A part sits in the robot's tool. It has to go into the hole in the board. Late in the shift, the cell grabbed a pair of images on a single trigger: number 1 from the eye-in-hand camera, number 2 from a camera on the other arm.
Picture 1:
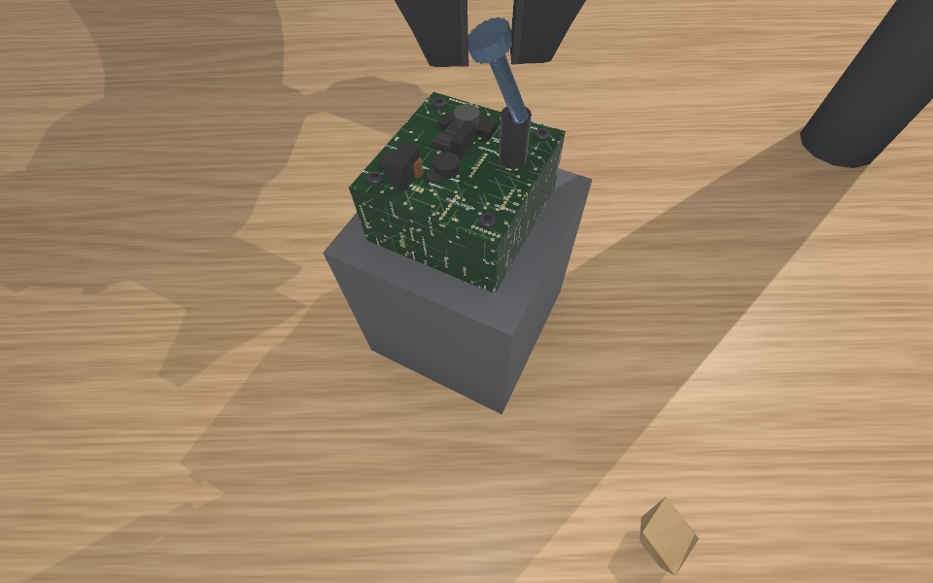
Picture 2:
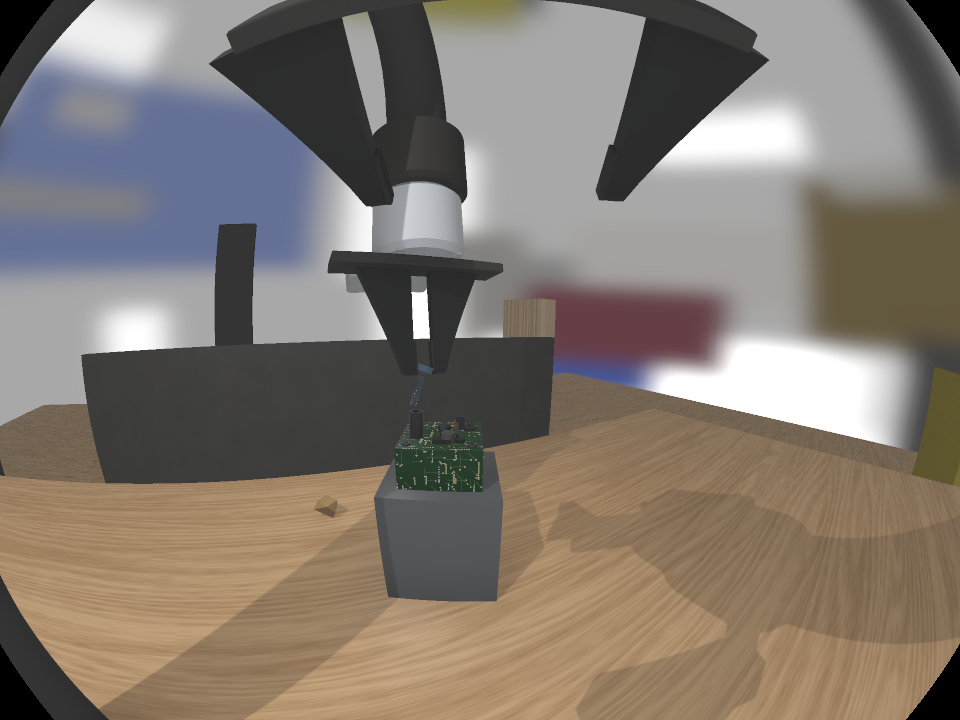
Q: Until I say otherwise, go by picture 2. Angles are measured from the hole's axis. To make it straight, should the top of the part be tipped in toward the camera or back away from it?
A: It should be tipped 10 degrees in toward the camera.
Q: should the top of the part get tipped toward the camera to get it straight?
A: yes
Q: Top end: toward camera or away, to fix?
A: toward
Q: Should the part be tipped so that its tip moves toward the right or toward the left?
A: Its tip should move toward the right.
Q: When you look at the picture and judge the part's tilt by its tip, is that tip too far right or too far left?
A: The tip is too far left.
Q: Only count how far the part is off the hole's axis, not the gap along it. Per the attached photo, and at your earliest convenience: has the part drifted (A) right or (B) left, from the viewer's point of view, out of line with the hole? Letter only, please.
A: B
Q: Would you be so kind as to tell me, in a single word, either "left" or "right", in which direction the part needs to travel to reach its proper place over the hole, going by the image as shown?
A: right
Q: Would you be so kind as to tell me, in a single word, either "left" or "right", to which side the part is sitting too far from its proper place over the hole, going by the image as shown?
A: left
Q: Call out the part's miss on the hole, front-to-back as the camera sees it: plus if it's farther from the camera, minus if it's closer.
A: +4 mm
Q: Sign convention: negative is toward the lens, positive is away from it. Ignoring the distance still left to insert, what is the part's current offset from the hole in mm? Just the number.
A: 4
